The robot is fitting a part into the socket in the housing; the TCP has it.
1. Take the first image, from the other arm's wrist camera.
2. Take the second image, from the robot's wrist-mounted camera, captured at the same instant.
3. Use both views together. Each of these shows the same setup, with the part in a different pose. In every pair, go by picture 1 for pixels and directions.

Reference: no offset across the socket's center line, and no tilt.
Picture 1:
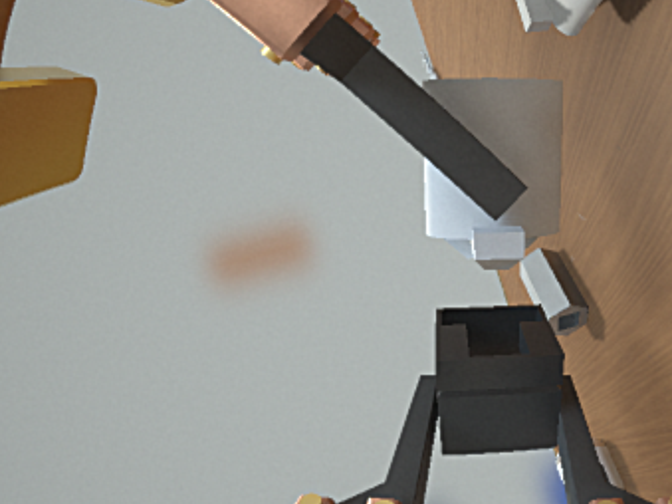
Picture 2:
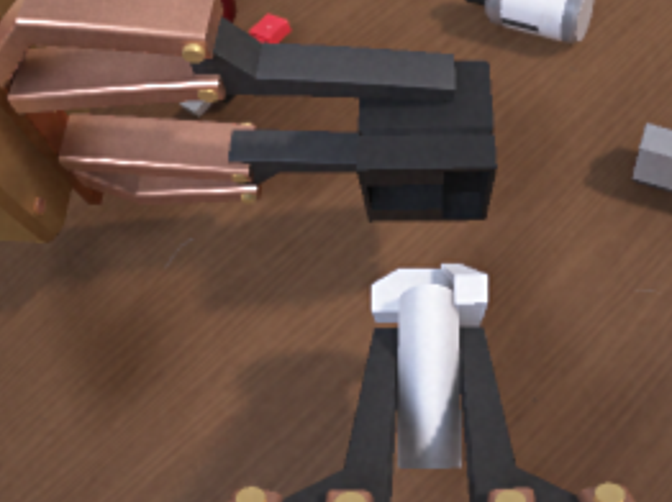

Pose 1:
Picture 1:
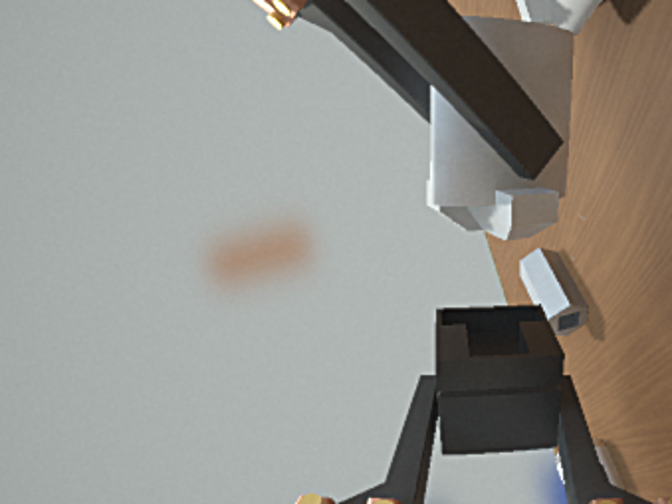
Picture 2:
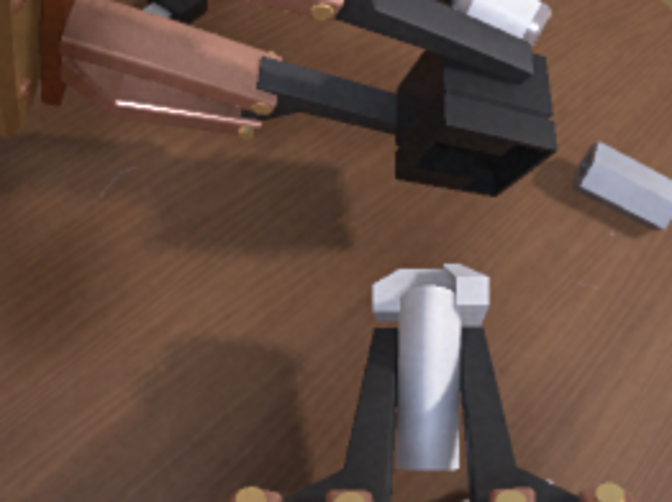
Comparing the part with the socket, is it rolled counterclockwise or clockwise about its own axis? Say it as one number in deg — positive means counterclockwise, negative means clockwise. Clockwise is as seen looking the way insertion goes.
24.7

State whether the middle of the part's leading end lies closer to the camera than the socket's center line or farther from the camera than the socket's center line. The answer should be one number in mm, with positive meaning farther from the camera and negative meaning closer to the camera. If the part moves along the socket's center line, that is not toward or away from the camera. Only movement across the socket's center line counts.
-12.4

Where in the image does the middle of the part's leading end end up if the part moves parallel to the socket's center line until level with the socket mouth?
x=501, y=352

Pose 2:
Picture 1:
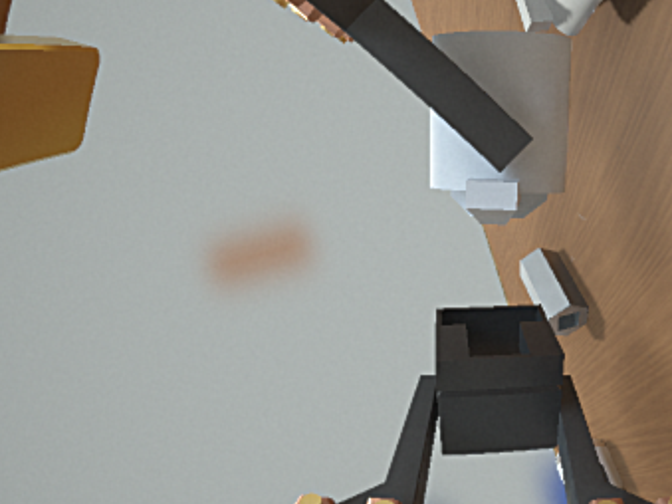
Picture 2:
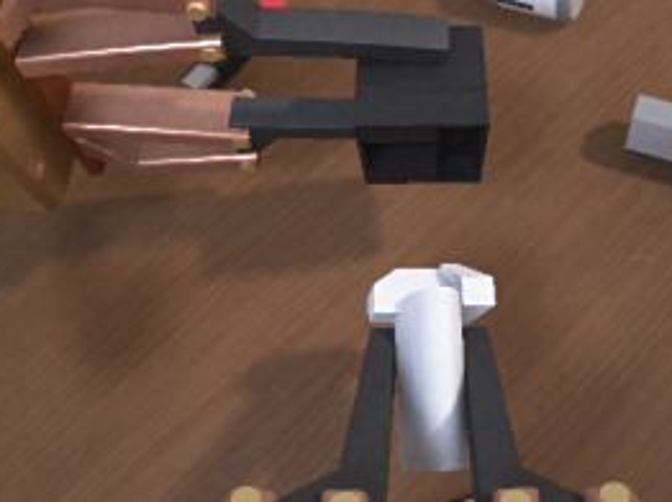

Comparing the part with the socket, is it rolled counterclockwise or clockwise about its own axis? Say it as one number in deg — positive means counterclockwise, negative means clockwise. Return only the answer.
-11.6

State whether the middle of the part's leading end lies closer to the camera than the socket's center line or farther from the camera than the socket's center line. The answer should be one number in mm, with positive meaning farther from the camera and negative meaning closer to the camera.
0.1

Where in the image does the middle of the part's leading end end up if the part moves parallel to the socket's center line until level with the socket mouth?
x=495, y=329

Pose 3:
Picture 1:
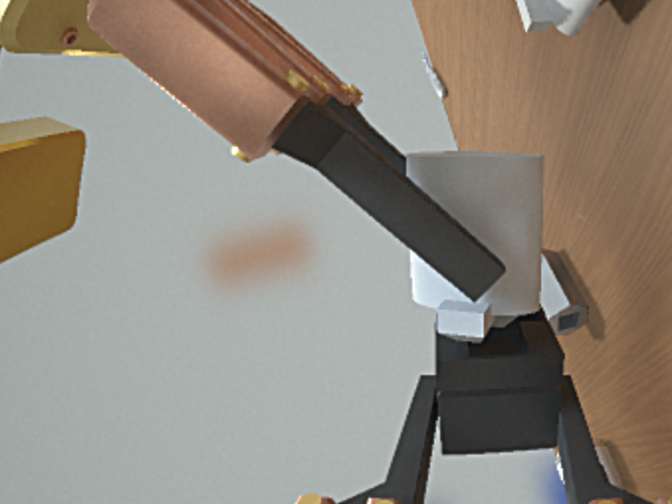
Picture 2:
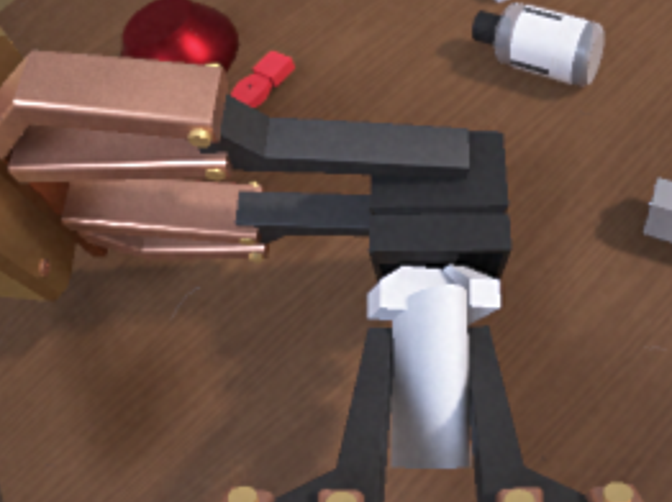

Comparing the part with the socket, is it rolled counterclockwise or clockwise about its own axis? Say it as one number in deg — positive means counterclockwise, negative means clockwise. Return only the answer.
-19.4

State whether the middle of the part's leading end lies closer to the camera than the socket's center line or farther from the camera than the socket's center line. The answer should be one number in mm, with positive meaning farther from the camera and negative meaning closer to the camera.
-3.4

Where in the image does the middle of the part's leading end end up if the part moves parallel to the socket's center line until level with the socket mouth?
x=475, y=335
